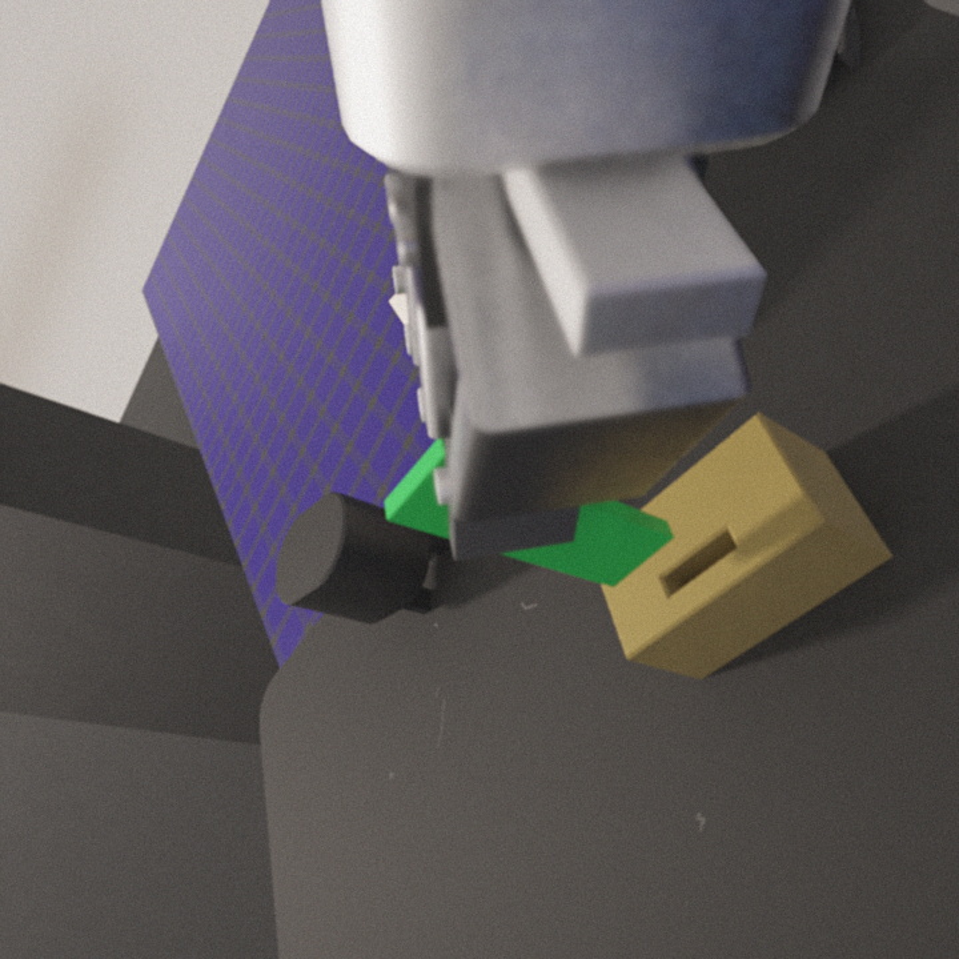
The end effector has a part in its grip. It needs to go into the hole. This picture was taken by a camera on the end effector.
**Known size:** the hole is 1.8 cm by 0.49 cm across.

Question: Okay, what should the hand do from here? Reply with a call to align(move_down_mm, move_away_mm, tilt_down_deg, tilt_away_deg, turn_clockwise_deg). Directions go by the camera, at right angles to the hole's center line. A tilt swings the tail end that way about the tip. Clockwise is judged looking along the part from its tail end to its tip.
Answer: align(-2.8, -3.7, -2, -2, 0)
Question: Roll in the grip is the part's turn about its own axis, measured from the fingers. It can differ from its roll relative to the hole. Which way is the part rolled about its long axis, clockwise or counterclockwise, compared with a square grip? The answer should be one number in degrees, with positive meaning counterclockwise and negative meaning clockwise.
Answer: 0
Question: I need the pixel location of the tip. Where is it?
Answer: (640, 555)
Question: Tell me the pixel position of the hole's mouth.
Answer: (697, 562)
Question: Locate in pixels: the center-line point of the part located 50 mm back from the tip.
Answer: (432, 485)
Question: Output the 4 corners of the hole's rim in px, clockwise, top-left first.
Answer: (661, 576), (726, 527), (736, 546), (668, 595)
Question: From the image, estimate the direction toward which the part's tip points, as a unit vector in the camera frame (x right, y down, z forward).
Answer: [0.79, 0.28, 0.54]
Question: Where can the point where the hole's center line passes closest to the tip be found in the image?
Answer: (659, 547)
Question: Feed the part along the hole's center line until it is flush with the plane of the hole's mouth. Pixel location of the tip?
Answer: (678, 569)
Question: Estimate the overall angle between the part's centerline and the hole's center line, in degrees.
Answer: 2 deg
